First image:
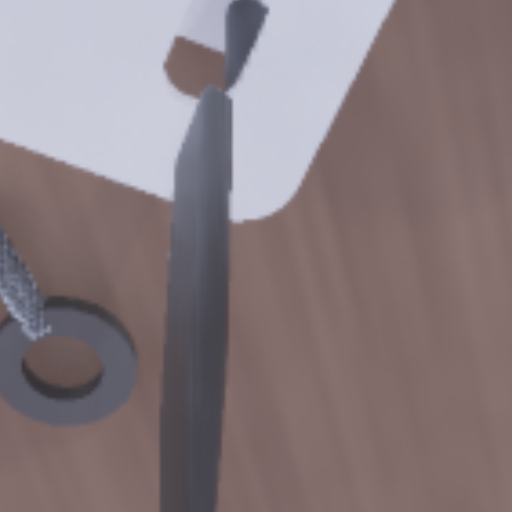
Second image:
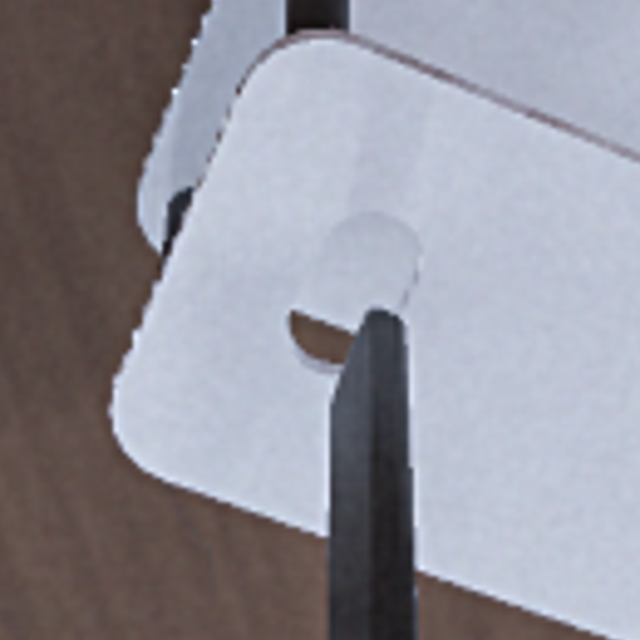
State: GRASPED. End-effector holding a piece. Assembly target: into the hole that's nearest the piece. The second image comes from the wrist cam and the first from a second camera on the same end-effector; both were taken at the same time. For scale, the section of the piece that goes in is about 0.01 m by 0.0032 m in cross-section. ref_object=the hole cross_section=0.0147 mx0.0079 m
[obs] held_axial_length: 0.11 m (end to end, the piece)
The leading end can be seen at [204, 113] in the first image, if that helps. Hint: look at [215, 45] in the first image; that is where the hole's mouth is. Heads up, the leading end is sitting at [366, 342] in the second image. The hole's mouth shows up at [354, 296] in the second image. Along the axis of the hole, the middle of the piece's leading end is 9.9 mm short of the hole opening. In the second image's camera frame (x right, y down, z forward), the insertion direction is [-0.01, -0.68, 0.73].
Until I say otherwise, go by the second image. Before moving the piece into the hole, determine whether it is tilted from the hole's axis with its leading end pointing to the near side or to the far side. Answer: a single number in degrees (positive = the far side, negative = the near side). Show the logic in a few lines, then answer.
Leading end at [366, 342]
30 mm back along its center line: [371, 581]
If it were straight, that would be at [371, 581]
The difference has a component of 0.0 px to the near side
At about 12.56 px/mm, that's 0.0 / 12.56 = 0.0 mm
Its rear end leans asin(0.0 / 30) = 0° that way
=> 0
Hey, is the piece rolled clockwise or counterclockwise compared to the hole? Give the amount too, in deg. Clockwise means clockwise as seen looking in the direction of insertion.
counterclockwise, 3 deg
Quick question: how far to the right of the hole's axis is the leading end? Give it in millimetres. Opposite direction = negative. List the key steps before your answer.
Leading end at [366, 342], hole at [354, 296]
Gap along the axis ≈ 9.9 mm
Pushed straight in, it lands at [365, 275]
Its miss has a component of 11.6 px right
Scale that way ≈ 12.97 px/mm
Offset = 11.6 / 12.97 = 0.9 mm
=> 0.9
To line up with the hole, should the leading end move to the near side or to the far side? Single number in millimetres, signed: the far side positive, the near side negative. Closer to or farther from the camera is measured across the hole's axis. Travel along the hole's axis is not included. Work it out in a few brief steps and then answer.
The second image: leading end at [366, 342], hole at [354, 296]
The first image: leading end at [204, 113], hole at [215, 45]
Let g be the gap along the axis, d the offset away from the second image's camera, and s the offset to the right in the second image
s ≈ 0.9 mm
In the second image it looks 3.3 mm out along the axis: 0.49 g + 0.87 d = 3.3
In the first image it looks 6.3 mm out along the axis: 0.48 g - 0.88 d + 0.06 s = 6.3
Solving: g = 9.8 mm, d = -1.7 mm
=> 1.7
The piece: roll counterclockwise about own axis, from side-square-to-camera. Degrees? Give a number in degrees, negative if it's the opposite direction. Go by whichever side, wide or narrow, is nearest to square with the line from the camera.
-22
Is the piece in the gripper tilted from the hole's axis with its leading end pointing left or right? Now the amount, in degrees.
0 deg
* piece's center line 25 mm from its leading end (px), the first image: [198, 264]
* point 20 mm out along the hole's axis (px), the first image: [211, 154]
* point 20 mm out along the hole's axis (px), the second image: [355, 437]
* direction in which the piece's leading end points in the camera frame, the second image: [-0.01, -0.68, 0.73]
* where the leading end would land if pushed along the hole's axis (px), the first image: [206, 61]
